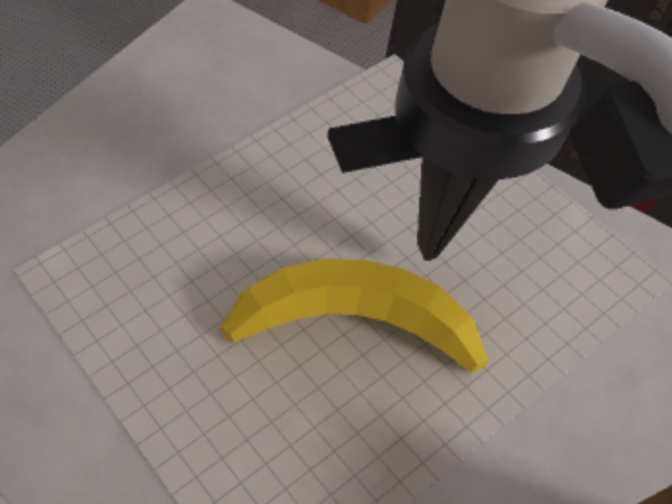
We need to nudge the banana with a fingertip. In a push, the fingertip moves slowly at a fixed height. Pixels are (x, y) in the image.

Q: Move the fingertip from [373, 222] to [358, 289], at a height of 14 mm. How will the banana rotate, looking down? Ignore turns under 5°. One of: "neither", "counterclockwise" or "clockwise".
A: neither

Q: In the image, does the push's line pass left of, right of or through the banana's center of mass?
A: Through it

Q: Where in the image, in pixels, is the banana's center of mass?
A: [357, 301]

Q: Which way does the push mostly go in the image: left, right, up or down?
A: down
